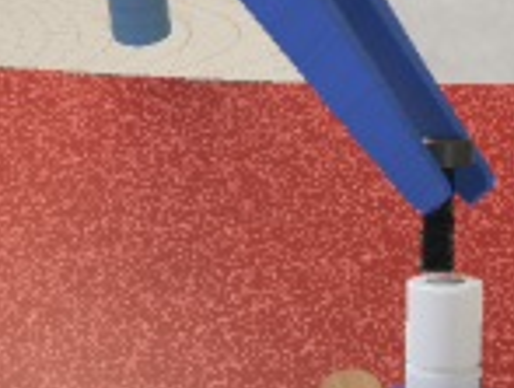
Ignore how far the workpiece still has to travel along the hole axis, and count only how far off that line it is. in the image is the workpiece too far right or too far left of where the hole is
too far left
